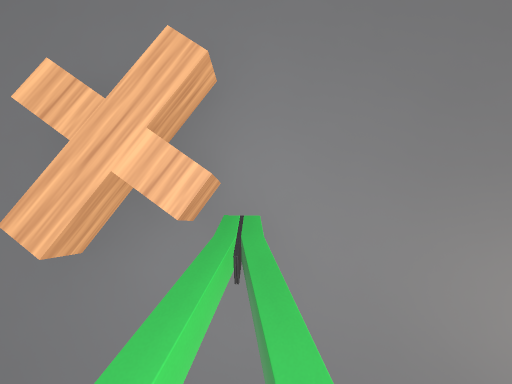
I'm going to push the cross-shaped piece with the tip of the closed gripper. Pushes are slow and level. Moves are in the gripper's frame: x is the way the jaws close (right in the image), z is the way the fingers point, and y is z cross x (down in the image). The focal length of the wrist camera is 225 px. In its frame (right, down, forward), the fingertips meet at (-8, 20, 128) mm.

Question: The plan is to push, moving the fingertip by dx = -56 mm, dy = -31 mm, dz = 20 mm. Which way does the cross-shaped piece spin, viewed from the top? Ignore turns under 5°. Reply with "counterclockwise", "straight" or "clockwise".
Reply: straight

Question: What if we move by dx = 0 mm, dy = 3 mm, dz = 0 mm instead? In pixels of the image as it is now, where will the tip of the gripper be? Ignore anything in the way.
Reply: (242, 231)
